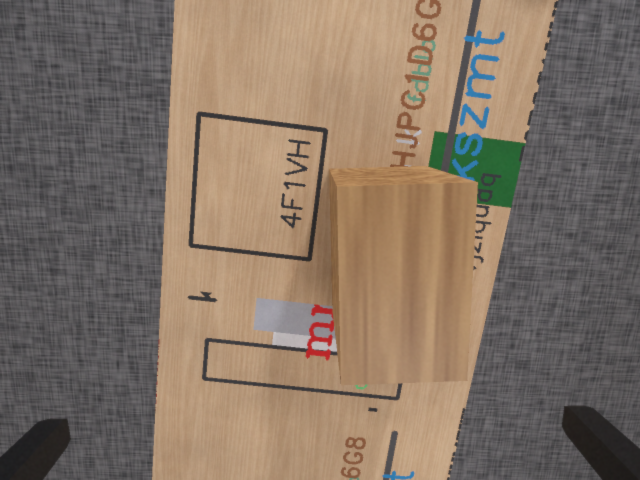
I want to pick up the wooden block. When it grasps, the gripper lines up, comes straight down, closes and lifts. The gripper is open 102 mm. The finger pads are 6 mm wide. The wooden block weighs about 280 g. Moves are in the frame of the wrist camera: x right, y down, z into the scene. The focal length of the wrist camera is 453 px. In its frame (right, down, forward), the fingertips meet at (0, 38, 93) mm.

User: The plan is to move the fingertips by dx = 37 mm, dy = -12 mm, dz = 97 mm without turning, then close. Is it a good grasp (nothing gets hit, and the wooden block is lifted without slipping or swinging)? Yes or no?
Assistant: No
